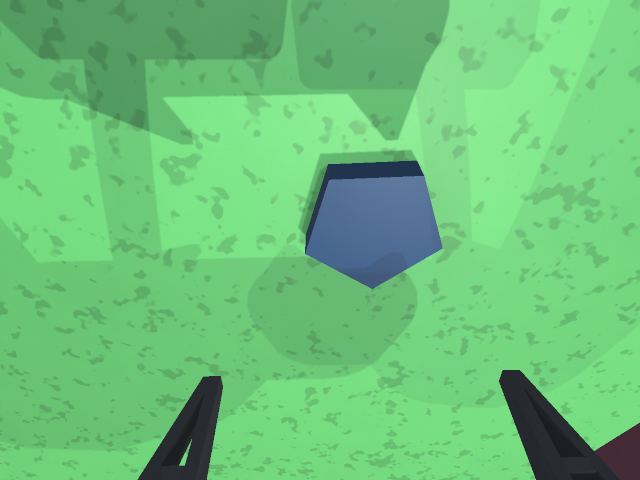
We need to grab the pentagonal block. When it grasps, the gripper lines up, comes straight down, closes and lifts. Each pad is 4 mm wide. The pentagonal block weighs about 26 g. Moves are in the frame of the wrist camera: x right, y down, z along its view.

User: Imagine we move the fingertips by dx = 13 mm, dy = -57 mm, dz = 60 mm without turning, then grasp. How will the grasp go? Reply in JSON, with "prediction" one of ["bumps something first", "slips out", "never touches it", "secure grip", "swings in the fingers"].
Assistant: {"prediction": "secure grip"}

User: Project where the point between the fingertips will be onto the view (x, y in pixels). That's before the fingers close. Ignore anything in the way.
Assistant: (379, 182)
